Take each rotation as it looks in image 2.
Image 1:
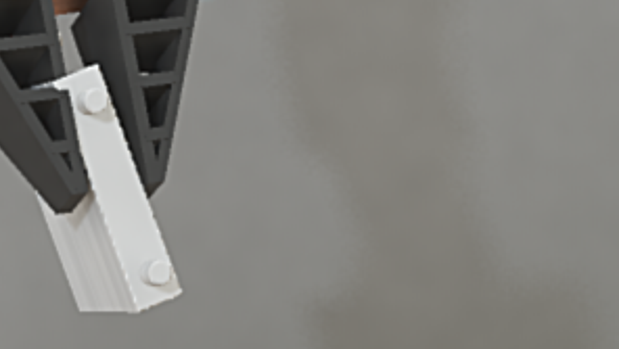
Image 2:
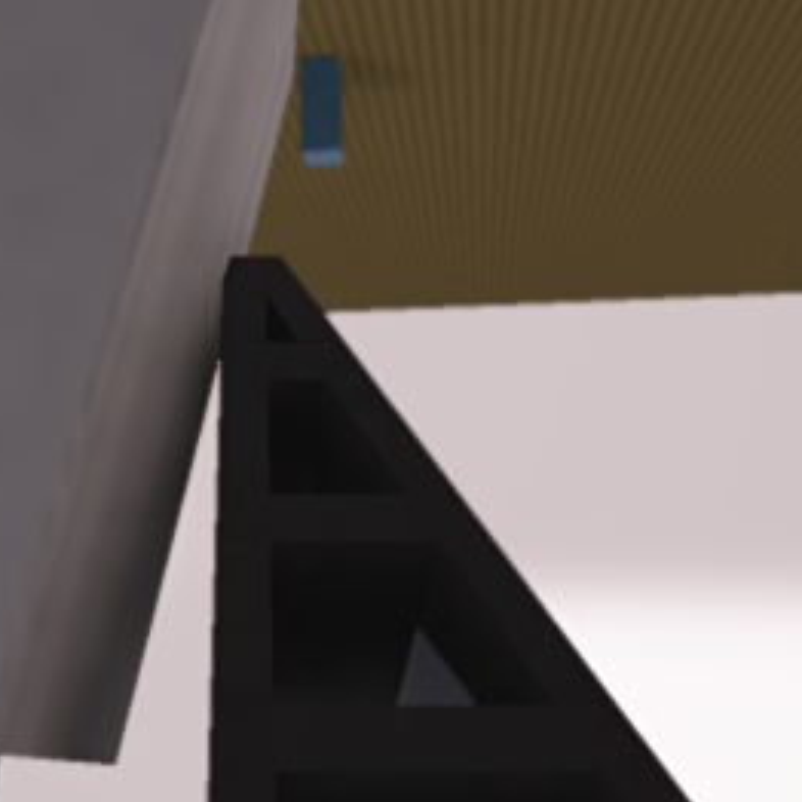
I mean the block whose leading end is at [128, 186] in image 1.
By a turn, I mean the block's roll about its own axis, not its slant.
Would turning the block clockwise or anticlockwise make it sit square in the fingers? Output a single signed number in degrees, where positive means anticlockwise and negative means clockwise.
+13
